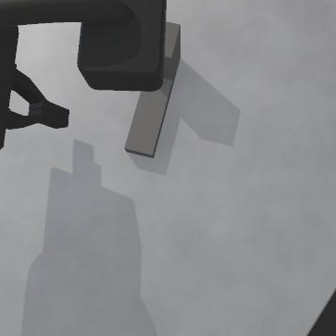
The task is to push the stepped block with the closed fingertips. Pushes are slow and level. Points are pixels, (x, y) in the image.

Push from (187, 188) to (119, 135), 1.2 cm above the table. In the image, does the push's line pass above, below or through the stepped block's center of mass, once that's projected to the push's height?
Below it

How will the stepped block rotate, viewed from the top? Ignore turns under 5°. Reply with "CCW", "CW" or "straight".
CW
